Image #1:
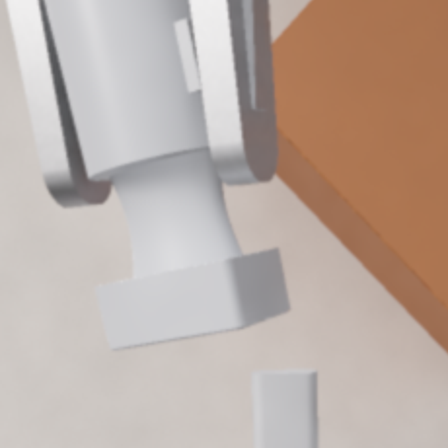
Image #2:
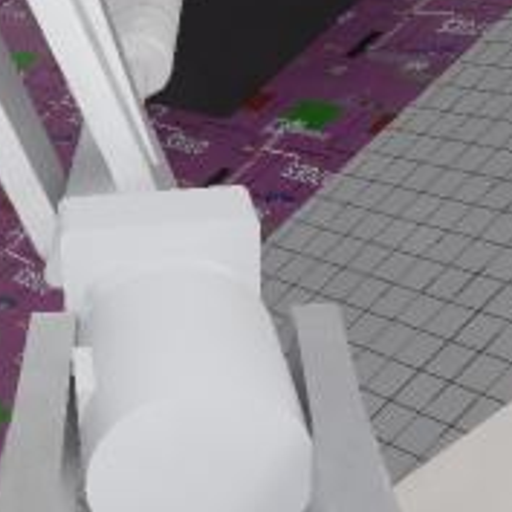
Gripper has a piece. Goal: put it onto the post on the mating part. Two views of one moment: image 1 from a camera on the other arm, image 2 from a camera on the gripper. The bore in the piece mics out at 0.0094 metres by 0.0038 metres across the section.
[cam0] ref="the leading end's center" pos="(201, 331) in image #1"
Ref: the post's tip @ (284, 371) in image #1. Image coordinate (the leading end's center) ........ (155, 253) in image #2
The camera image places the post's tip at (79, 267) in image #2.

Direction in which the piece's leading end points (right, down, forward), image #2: [-0.11, -0.57, 0.81]
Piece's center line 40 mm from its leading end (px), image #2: (199, 464)

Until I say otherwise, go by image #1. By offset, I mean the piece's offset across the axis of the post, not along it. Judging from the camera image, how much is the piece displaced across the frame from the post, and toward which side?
11 mm toward the left

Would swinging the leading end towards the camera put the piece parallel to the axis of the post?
No

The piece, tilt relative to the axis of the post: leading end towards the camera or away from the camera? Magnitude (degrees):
Towards, 2°
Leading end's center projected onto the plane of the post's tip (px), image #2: (158, 227)
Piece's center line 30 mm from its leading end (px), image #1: (147, 87)
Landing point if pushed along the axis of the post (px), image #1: (204, 374)

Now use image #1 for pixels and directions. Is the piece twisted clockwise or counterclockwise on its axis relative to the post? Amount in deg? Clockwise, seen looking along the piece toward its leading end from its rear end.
Clockwise, 25°

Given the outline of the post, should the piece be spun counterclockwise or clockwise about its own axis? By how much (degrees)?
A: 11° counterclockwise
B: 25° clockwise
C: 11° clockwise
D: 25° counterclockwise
D

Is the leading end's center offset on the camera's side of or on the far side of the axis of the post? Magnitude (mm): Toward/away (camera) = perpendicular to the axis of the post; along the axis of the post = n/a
0 mm

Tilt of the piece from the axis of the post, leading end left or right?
Right

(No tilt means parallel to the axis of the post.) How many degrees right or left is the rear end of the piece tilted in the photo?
10° left.

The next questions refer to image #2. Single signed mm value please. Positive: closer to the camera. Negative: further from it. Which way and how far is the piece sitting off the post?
7

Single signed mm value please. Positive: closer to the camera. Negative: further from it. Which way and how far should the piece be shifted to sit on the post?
-7
